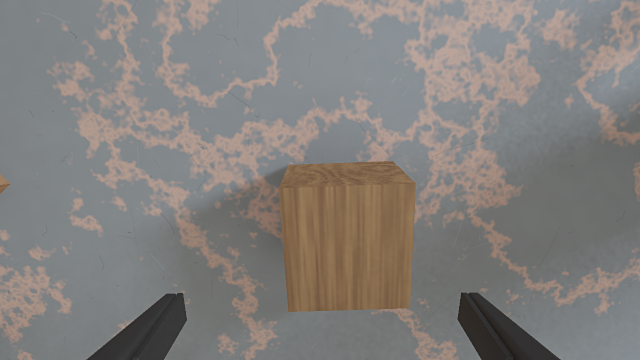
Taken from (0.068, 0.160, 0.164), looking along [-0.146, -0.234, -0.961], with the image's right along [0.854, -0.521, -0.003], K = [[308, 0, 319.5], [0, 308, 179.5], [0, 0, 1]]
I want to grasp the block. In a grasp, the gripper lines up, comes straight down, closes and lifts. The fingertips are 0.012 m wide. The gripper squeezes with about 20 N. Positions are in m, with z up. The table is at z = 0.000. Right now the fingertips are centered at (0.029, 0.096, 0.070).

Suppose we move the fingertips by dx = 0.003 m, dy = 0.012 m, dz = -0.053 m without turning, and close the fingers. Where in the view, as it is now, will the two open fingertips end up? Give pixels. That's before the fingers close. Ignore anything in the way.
(218, 217) and (408, 217)

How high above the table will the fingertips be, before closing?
0.016 m

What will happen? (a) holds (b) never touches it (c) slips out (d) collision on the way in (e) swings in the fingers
a

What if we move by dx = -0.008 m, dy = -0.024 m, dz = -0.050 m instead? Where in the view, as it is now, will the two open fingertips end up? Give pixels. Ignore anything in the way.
(240, 282) and (422, 282)

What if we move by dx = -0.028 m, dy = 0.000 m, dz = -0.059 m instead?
(190, 257) and (368, 257)

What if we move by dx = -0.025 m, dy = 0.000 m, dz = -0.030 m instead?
(169, 287) and (381, 286)

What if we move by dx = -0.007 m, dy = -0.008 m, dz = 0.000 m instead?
(184, 330) and (450, 330)

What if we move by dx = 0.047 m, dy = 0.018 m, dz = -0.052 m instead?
(282, 166) and (485, 165)

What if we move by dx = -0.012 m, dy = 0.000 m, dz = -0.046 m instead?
(204, 256) and (398, 255)

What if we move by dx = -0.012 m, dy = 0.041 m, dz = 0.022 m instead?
(18, 270) and (387, 269)
